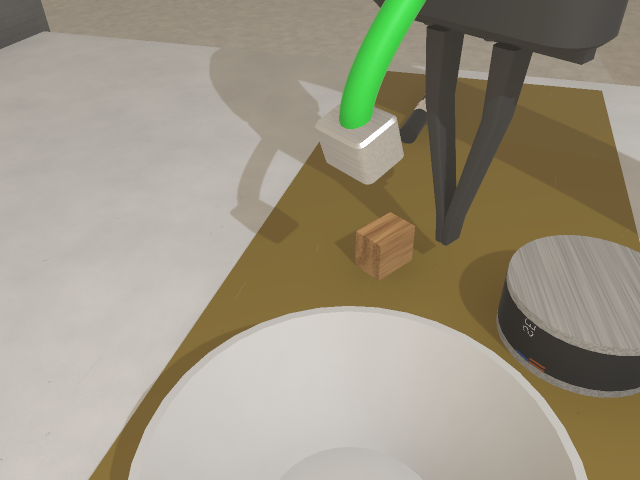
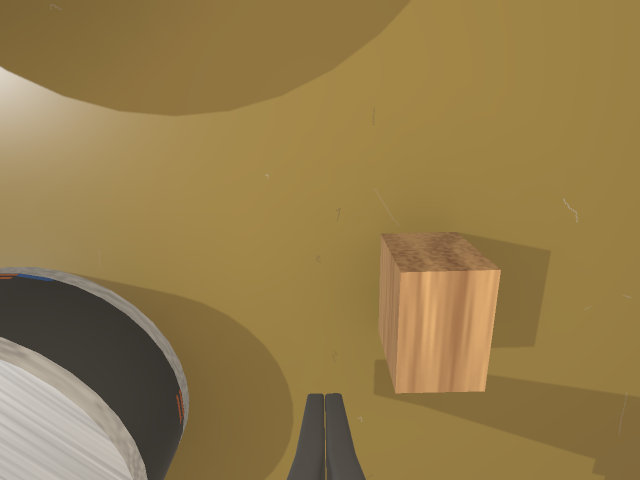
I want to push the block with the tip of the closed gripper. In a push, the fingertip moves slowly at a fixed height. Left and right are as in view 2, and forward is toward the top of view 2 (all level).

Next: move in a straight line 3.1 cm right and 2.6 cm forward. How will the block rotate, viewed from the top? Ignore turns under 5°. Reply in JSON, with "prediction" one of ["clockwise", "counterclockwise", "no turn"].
{"prediction": "counterclockwise"}

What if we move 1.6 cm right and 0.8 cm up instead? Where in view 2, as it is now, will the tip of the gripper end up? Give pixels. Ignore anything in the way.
(393, 438)

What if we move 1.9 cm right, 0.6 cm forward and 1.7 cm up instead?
(418, 450)
